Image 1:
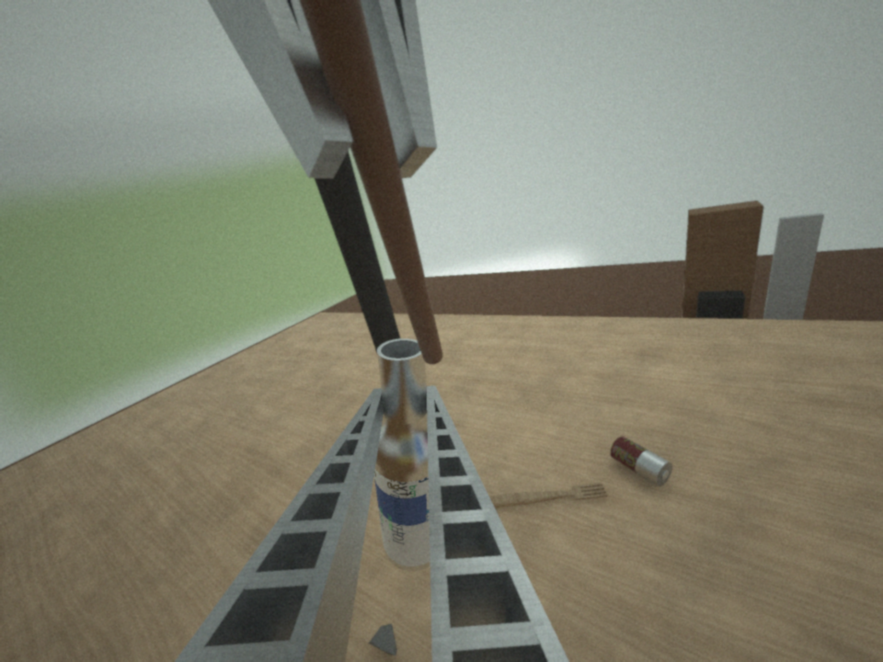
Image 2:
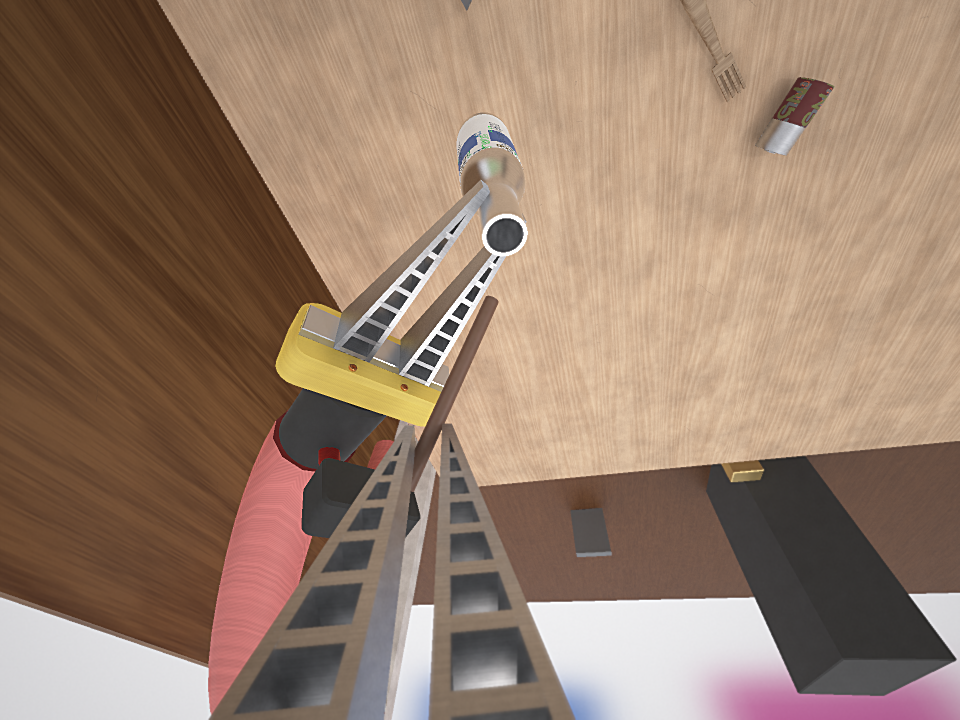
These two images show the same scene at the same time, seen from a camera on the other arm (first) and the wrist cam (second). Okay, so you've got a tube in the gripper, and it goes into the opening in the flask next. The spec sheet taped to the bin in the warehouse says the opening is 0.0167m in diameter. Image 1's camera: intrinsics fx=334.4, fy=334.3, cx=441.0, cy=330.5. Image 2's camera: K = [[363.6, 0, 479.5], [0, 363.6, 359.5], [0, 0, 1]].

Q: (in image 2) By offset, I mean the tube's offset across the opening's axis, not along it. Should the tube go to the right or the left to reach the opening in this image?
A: The right
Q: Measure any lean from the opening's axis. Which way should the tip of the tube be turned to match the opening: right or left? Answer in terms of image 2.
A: Left
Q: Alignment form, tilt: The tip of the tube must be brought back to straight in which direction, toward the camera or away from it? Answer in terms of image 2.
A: The tip must be brought back 17° away from the camera.
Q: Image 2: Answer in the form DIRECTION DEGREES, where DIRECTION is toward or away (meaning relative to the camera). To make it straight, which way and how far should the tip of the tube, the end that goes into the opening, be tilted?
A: away 17
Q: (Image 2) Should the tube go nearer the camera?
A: Yes
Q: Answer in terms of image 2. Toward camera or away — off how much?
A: 25.8 mm away from the camera.
